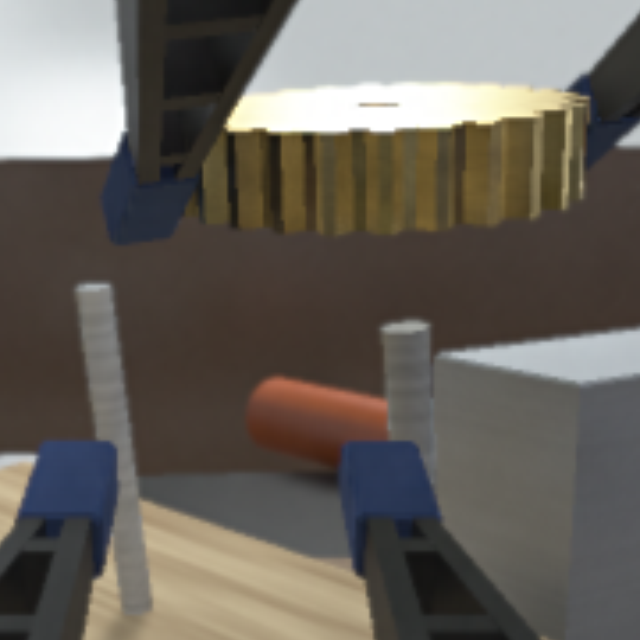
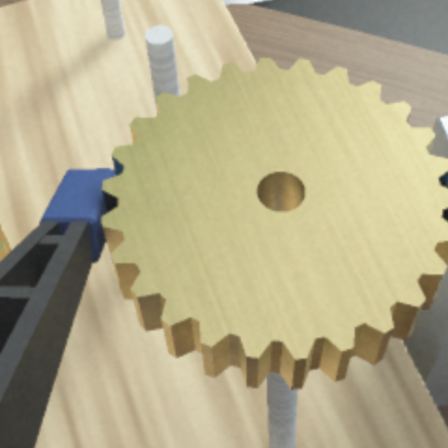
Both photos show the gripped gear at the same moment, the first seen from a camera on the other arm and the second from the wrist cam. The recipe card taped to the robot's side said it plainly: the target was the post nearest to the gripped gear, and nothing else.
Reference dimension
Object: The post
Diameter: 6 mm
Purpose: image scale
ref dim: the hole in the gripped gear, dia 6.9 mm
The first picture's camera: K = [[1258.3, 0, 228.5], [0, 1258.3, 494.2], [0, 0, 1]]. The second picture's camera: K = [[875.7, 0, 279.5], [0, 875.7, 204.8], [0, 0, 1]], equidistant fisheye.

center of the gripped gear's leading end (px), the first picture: (375, 195)
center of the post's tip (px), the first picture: (405, 327)
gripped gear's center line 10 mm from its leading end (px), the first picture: (375, 114)
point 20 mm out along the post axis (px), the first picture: (396, 167)
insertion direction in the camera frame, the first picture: [0.10, 0.94, 0.33]
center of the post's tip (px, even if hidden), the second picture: (282, 314)
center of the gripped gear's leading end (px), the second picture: (278, 231)
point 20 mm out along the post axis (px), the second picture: (283, 246)
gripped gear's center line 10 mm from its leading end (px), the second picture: (281, 195)
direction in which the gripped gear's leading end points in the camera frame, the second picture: [-0.03, 0.54, 0.84]
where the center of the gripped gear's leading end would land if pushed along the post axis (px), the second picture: (279, 287)
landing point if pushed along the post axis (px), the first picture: (383, 321)
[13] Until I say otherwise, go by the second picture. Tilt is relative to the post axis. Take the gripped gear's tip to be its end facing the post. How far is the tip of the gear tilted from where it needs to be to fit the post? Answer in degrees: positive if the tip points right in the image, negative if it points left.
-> -2°
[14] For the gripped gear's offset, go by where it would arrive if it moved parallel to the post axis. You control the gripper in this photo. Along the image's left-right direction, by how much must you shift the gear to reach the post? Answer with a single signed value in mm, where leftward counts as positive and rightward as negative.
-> -0.6 mm
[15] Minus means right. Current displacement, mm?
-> 0.6 mm
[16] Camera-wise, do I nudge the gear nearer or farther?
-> nearer
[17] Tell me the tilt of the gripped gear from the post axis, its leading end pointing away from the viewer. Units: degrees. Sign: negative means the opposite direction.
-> 4
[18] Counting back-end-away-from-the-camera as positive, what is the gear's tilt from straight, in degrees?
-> -4 degrees
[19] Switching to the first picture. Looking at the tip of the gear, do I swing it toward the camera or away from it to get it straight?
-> Toward
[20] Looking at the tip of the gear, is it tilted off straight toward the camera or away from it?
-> Away
